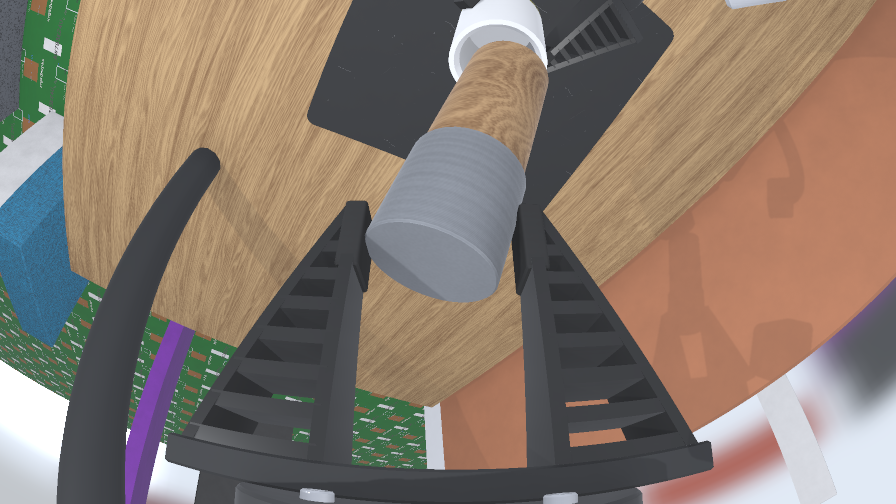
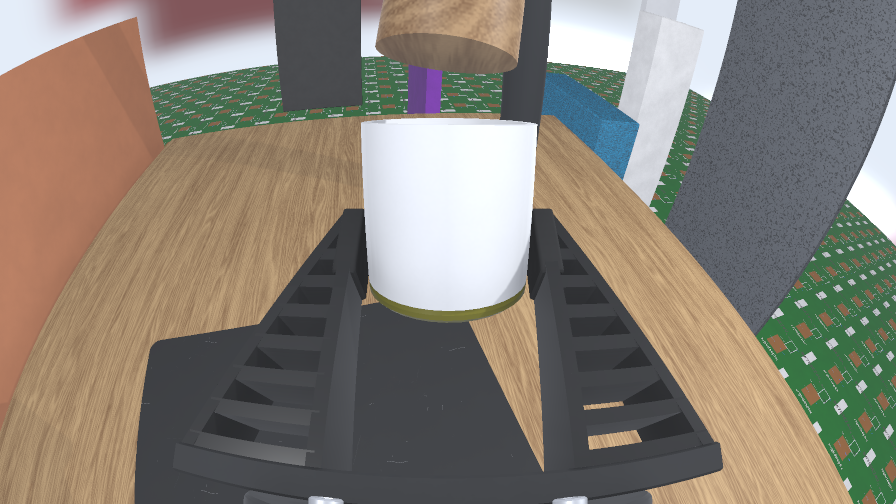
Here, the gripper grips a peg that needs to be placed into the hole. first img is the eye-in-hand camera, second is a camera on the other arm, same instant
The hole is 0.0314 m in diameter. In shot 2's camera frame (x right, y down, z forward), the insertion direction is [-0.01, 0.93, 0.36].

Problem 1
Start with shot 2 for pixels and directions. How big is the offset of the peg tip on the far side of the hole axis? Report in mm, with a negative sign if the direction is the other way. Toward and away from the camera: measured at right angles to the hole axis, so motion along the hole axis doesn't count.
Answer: -5
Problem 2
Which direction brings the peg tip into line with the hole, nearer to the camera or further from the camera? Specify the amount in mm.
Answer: 5 mm further
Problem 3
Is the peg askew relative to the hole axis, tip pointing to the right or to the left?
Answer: left
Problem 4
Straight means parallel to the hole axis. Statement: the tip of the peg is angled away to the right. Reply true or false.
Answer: false
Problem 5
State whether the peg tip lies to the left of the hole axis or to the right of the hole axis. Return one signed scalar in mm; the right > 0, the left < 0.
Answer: -1
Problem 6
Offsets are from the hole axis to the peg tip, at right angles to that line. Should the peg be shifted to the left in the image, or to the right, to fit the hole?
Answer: It should be shifted to the right.
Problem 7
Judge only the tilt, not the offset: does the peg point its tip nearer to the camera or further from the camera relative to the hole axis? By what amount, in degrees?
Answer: 8° nearer
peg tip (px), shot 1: (507, 76)
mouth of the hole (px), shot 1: (497, 63)
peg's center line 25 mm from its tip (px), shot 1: (492, 114)
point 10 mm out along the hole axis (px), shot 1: (496, 75)
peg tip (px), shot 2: (446, 56)
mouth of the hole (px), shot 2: (449, 120)
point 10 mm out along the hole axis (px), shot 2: (449, 77)
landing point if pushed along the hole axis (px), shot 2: (445, 121)
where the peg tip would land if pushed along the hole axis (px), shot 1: (508, 58)
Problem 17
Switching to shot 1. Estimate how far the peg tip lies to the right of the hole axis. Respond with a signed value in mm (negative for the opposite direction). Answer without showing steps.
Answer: 4
